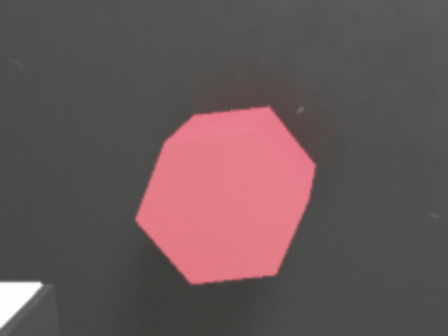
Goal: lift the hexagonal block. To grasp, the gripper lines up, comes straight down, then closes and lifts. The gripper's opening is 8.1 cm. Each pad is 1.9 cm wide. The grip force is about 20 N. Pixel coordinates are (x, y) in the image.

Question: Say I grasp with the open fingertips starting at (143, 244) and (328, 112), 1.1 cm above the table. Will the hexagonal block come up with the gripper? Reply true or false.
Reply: true
